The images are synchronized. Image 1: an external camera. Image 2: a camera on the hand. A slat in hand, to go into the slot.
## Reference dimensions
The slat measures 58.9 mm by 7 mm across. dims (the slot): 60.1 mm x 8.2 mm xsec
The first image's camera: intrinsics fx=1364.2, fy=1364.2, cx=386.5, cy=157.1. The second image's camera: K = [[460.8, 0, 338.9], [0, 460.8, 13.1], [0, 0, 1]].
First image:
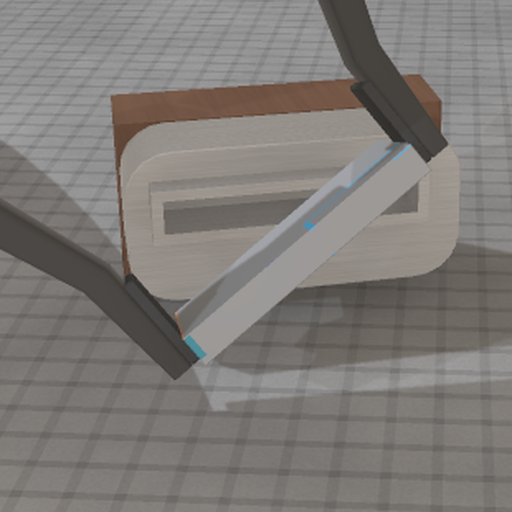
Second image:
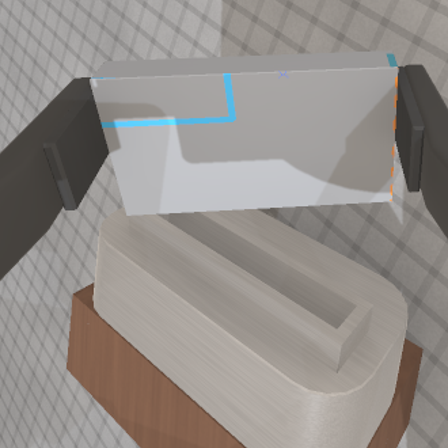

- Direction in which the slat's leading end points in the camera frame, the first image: [-0.20, -0.03, 0.98]
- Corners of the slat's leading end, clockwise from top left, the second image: (137,192), (387,179), (391,202), (126,216)
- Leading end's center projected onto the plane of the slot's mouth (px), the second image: (254,258)
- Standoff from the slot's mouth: 0.0155 m
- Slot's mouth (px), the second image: (240,251)
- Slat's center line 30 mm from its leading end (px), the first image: (305,250)

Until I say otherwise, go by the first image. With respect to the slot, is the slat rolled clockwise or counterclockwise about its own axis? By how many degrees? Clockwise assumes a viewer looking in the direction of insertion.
Counterclockwise, 36°
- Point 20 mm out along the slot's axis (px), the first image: (308,242)

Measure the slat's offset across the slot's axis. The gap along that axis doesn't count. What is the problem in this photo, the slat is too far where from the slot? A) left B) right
A

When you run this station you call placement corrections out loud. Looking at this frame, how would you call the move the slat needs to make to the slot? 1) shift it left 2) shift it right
2
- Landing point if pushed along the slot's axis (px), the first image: (276,209)
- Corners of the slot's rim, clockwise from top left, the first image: (162,202), (418,180), (418,211), (164,234)
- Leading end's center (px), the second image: (262,197)

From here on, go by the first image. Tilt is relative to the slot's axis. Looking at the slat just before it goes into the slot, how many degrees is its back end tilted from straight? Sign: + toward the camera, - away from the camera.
+19°

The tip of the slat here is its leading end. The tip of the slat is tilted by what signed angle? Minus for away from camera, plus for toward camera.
-19°
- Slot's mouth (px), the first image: (293,207)
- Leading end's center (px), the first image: (287,237)

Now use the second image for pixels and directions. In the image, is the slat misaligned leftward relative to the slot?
No
